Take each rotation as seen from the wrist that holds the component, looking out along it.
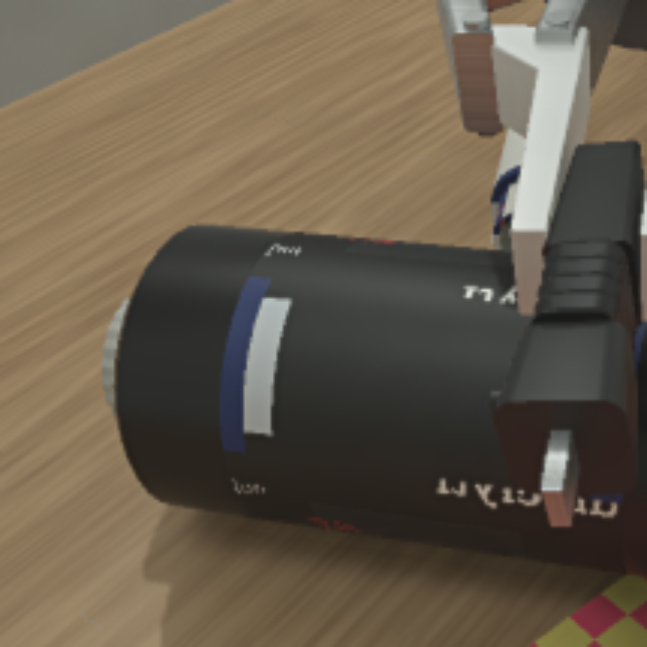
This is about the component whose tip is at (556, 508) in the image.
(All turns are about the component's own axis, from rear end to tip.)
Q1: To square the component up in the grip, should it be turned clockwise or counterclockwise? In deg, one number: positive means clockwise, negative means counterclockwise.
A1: -7
